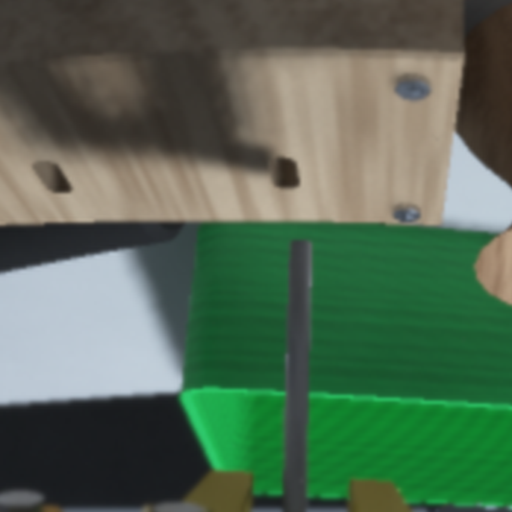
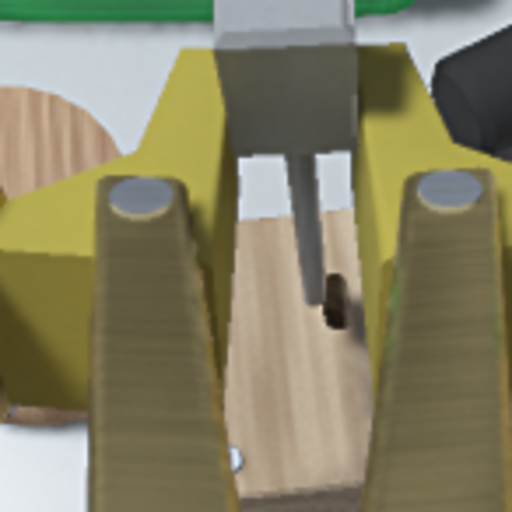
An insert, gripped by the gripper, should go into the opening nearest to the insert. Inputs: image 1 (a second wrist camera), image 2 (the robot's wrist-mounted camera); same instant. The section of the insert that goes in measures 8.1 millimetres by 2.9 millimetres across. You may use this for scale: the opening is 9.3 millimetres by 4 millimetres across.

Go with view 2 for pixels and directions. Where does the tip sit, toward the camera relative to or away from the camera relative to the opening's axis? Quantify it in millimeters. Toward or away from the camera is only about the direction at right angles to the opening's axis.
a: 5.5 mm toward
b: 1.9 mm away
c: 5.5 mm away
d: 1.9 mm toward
d

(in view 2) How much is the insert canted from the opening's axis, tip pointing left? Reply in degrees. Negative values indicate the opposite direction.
-2
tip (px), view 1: (300, 252)
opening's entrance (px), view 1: (284, 173)
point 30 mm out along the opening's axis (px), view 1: (267, 379)
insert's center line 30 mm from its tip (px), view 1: (295, 476)
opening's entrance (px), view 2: (336, 301)
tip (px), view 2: (314, 279)
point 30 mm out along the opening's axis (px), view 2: (340, 210)
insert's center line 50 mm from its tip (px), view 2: (291, 68)
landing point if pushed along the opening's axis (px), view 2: (314, 313)
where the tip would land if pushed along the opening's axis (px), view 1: (306, 168)

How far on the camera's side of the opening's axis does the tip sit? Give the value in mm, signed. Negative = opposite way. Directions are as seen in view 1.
1.8
